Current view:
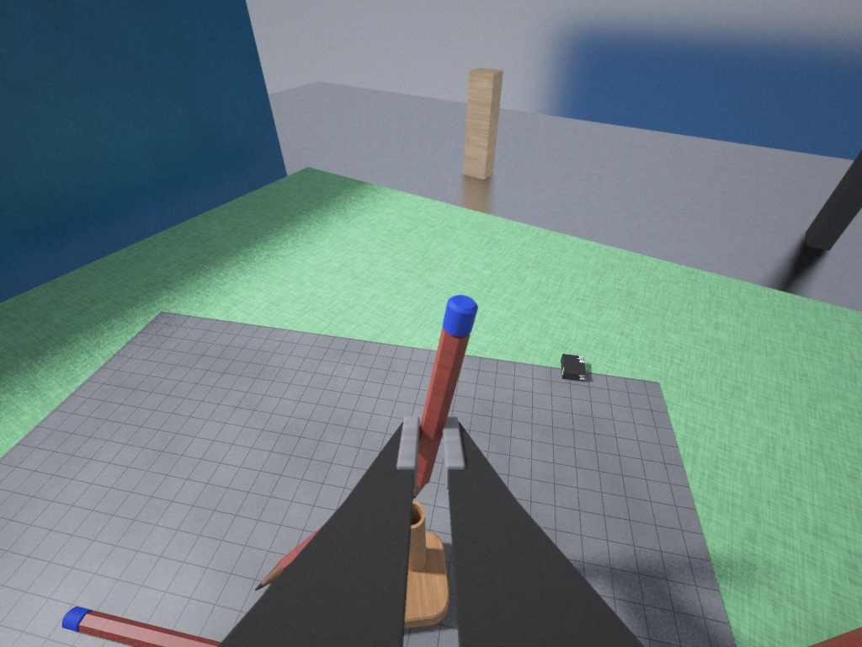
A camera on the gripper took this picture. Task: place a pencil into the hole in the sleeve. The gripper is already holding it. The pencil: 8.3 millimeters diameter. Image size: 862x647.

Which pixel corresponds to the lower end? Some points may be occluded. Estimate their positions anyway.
[414, 497]
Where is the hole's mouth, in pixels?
[411, 514]
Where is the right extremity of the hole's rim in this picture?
[422, 513]
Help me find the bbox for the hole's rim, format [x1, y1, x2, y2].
[400, 503, 422, 525]
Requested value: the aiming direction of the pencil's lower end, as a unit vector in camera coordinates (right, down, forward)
[-0.16, 0.80, 0.58]
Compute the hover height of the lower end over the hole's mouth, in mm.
6
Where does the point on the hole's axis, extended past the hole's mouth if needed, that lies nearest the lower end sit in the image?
[410, 507]
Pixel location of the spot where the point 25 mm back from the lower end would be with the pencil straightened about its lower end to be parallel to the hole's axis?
[412, 465]
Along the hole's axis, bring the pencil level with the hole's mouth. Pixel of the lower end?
[414, 505]
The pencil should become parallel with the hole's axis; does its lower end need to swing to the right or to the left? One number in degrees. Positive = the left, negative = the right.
-10
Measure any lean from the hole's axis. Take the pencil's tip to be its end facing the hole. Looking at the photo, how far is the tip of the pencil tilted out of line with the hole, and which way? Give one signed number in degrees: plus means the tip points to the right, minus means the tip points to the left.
-10°
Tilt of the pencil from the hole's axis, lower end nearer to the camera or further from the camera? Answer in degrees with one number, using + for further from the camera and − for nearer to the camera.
-4
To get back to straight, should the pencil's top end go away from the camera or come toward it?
Toward
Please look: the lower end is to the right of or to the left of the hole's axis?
right
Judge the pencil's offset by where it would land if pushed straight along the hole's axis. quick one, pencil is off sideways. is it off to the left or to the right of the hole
to the right
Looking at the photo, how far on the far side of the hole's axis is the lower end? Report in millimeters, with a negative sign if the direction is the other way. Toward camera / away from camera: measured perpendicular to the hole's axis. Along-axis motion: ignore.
3
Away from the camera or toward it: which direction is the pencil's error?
Away from the camera.
